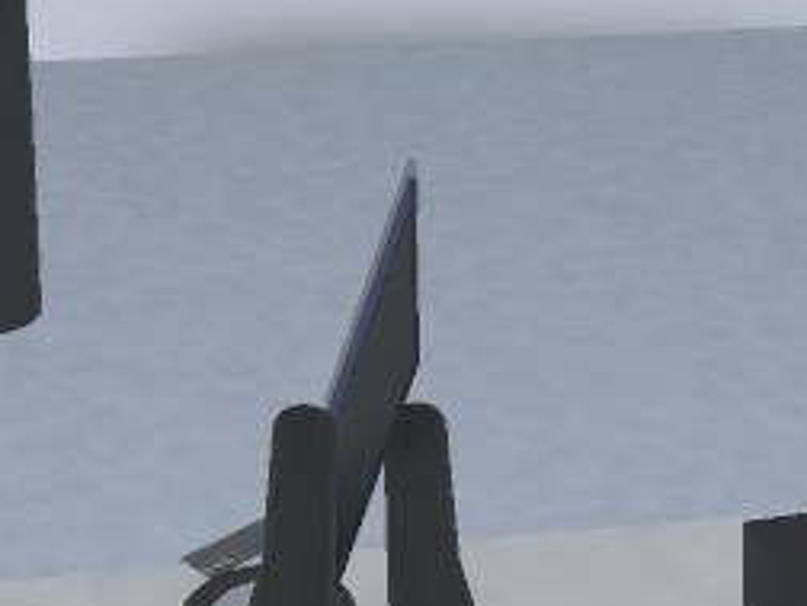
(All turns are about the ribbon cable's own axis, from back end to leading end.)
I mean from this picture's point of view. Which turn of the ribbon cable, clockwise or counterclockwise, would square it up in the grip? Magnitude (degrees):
Counterclockwise, 18 degrees

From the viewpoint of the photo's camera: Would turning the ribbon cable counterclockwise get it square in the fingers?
Yes

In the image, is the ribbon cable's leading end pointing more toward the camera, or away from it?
Away

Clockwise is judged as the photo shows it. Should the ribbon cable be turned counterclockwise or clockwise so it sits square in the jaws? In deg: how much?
Counterclockwise, 18 degrees
